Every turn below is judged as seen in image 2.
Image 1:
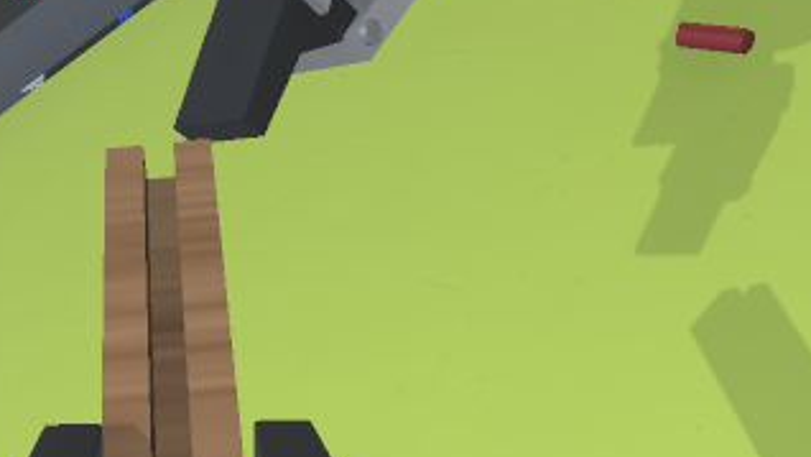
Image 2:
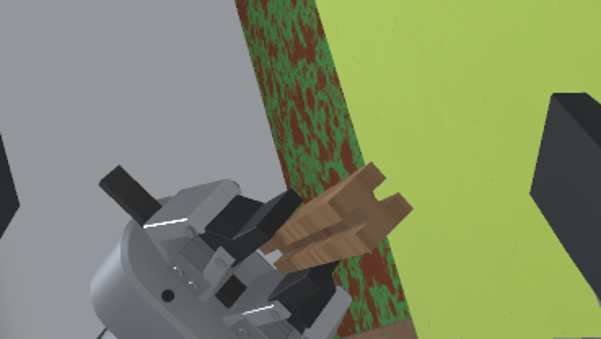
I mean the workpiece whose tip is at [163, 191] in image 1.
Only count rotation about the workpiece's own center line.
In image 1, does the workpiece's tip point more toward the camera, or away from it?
away
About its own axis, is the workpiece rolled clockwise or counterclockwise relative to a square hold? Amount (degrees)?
clockwise, 4°
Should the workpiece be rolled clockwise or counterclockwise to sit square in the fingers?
counterclockwise
